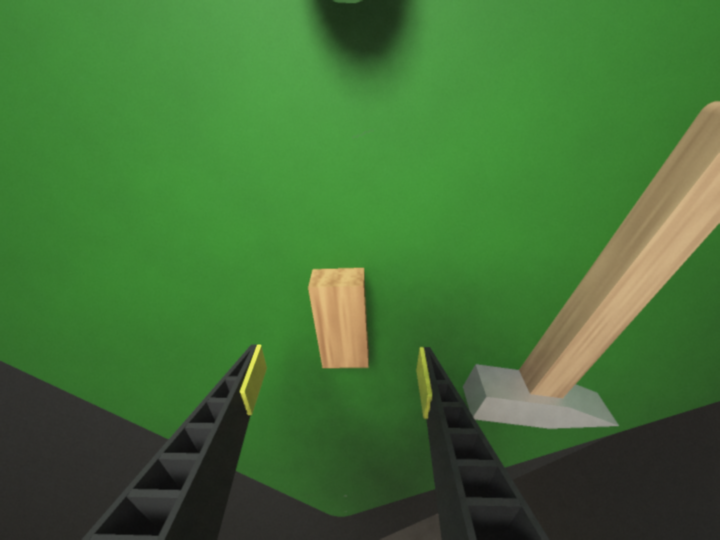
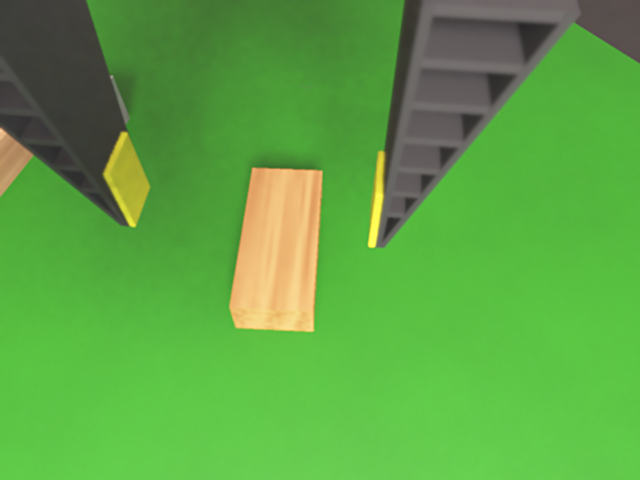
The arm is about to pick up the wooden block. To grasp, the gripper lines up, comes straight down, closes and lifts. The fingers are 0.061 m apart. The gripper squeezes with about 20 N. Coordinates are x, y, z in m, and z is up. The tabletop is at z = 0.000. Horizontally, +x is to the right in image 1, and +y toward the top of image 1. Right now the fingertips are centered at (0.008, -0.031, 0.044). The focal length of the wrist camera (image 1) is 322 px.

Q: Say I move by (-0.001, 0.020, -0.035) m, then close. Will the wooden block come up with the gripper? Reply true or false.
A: false

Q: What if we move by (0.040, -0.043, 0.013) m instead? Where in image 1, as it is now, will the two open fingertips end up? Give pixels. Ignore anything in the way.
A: (362, 447) and (502, 450)
